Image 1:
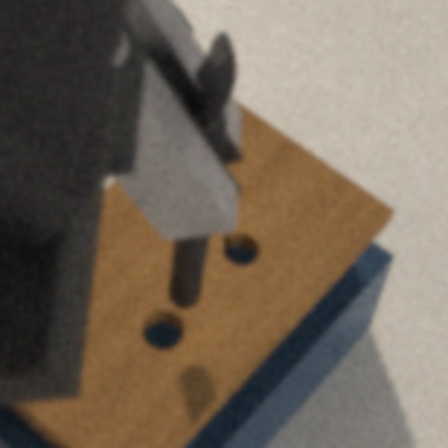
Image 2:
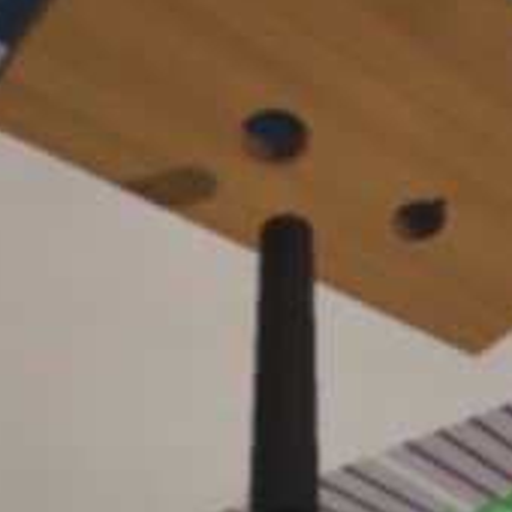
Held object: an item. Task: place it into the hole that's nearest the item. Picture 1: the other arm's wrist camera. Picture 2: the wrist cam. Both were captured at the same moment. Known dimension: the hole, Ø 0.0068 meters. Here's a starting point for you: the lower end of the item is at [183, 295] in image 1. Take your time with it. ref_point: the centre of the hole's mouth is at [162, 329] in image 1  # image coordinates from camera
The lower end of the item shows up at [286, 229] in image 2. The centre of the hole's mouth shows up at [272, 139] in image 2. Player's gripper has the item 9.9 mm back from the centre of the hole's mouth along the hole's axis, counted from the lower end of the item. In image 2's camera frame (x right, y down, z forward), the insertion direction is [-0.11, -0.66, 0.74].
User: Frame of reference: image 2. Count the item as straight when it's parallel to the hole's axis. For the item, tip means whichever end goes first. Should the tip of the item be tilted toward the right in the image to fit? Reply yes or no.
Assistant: no
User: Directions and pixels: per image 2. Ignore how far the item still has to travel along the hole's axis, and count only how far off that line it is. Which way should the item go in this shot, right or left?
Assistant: It should go left.
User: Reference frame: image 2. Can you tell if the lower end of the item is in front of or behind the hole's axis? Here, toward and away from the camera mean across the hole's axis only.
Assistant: Behind
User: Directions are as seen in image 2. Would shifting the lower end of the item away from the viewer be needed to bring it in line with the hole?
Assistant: No
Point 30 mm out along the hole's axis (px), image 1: [169, 230]
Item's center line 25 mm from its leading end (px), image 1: [195, 216]
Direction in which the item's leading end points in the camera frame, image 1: [-0.06, 0.59, 0.81]
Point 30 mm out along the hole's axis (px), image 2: [286, 394]
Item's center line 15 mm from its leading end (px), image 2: [285, 363]
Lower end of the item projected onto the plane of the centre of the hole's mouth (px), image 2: [282, 161]
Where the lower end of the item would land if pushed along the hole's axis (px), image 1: [181, 325]
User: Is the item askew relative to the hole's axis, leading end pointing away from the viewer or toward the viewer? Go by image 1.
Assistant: Away
